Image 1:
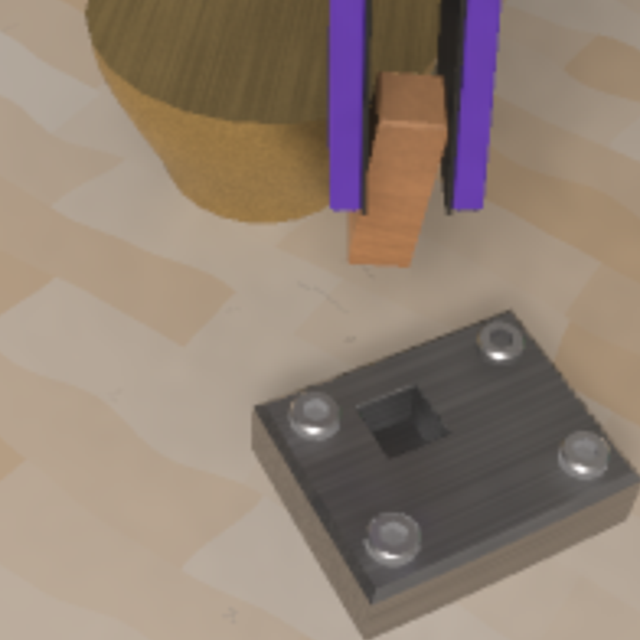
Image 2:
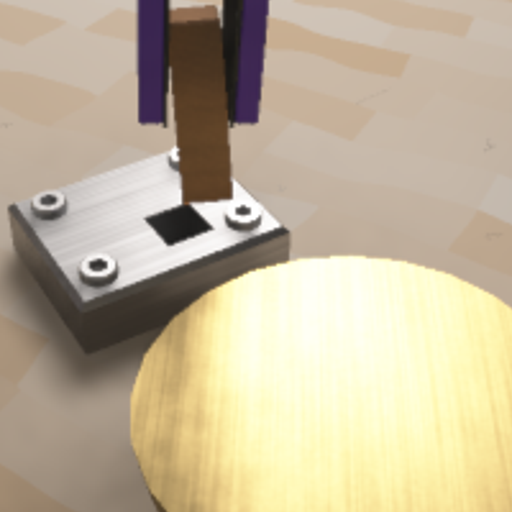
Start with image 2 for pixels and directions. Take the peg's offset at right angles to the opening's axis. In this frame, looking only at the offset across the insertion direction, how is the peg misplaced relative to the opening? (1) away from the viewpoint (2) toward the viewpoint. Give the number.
2

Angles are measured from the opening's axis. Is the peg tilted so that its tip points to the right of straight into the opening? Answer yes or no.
yes

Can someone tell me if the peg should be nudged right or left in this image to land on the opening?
It should be nudged left.

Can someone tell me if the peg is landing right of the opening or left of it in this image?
It's landing right of it.

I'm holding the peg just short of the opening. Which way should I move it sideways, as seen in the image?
Left.

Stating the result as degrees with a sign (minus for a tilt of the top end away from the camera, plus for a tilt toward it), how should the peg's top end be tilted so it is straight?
+10°

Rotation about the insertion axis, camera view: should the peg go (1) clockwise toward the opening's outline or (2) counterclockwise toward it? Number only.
2

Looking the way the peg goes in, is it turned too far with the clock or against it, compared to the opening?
With it

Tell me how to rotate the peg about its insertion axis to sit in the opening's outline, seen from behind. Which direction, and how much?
Counterclockwise, 27 degrees
